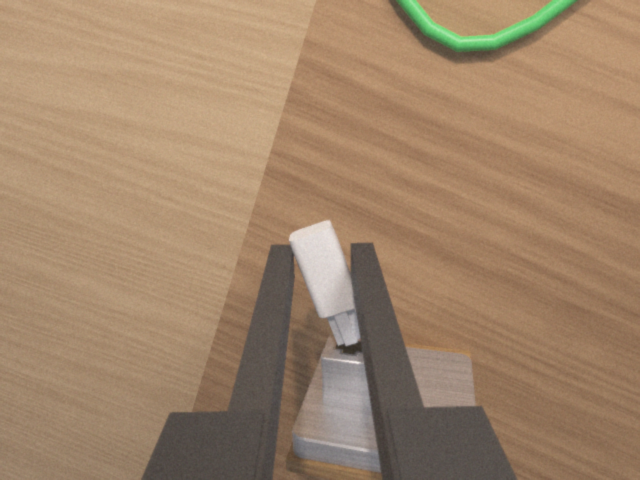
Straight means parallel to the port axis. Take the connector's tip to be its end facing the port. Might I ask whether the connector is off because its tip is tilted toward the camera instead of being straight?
Yes

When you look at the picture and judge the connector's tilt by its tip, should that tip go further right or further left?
The tip should go further left.

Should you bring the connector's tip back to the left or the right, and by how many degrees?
The left, 18.5°

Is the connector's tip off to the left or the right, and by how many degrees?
The right, 18.5°

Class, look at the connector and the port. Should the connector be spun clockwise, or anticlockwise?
clockwise

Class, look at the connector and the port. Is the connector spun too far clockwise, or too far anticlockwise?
anticlockwise

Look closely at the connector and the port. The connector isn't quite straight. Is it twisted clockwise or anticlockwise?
anticlockwise
